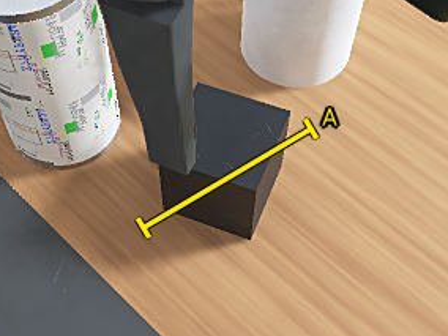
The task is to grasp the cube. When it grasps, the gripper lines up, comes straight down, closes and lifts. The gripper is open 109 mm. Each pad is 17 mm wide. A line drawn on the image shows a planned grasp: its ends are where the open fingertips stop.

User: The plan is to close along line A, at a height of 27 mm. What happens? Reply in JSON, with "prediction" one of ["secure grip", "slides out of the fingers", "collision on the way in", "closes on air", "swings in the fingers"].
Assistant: {"prediction": "secure grip"}
